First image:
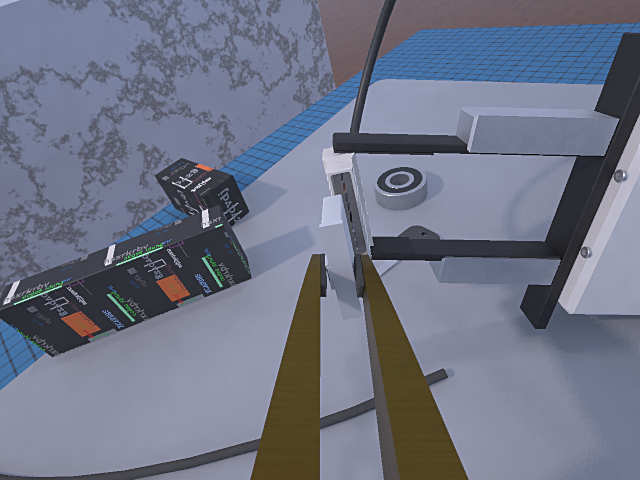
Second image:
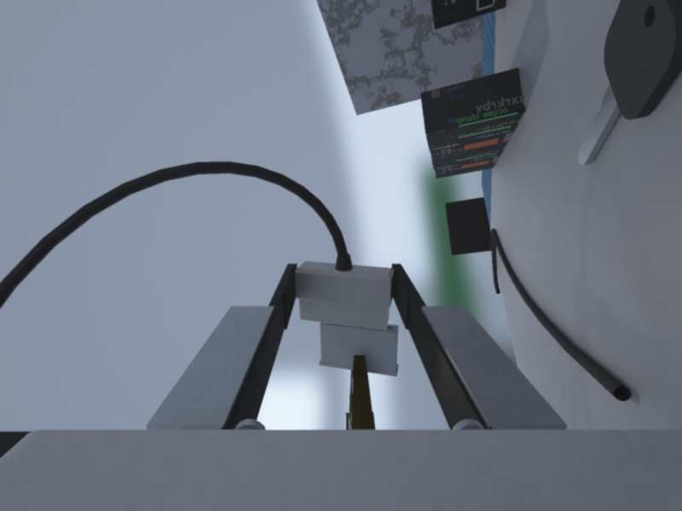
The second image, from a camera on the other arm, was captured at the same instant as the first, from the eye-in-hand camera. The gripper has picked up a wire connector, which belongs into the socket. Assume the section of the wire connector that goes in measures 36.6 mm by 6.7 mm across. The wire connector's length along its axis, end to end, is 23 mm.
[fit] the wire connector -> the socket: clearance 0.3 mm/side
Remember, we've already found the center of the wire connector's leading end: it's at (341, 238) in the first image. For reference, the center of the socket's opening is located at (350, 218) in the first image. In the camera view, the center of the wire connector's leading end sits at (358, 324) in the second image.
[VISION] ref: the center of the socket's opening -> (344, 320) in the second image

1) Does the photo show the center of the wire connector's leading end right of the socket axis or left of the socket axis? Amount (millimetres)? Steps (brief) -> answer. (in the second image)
Leading end at (358, 324), socket at (344, 320)
Gap along the axis ≈ 3.8 mm
Pushed straight in, it lands at (358, 317)
Its miss has a component of 14.6 px right
Scale that way ≈ 2.16 px/mm
Offset = 14.6 / 2.16 = 6.8 mm
Answer: 6.8 mm right

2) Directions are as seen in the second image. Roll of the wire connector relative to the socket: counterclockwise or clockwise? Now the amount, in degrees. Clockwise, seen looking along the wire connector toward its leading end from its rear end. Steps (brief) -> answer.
Across its leading end, its midline runs from (321, 319) to (398, 328)
Matched to the socket, that would run from (321, 319) to (398, 329)
So it's rolled about 1° clockwise
Answer: 1° clockwise

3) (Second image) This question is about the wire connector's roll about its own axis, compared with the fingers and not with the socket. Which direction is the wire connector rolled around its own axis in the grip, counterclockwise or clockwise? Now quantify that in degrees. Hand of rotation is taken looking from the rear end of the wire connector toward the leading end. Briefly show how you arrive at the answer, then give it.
Across its leading end, its midline runs from (321, 319) to (398, 328)
Square in the fingers, that would run from (320, 324) to (397, 323)
So it's rolled about 14° counterclockwise
Answer: 14° counterclockwise

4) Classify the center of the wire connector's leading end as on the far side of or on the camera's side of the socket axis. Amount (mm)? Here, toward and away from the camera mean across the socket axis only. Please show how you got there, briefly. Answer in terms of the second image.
The second image: leading end at (358, 324), socket at (344, 320)
The first image: leading end at (341, 238), socket at (350, 218)
Let g be the gap along the axis, d the offset away from the second image's camera, and s the offset to the right in the second image
s ≈ 6.8 mm
In the second image it looks 1.9 mm out along the axis: 0.87 g - 0.49 d + 0.01 s = 1.9
In the first image it looks -3.7 mm across the axis (right is positive): -1.0 d - 0.09 s = -3.7
Solving: g = 3.8 mm, d = 3.1 mm
Answer: 3.1 mm to the far side

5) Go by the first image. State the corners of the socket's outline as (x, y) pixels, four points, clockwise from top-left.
(330, 175), (349, 171), (368, 256), (350, 260)

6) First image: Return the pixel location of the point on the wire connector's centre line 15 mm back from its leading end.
(342, 261)

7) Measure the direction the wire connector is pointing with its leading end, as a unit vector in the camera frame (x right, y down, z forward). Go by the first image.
[0.04, -0.51, 0.86]

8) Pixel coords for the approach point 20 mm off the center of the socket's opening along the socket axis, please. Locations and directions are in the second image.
(344, 357)

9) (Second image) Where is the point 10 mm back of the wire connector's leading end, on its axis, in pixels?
(358, 342)

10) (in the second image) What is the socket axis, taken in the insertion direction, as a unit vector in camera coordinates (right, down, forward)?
[-0.01, -0.95, -0.32]

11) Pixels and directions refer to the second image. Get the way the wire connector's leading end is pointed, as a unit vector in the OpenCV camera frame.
[-0.01, -0.95, -0.32]

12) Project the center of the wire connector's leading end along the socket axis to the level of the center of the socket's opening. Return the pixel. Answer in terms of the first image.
(341, 234)
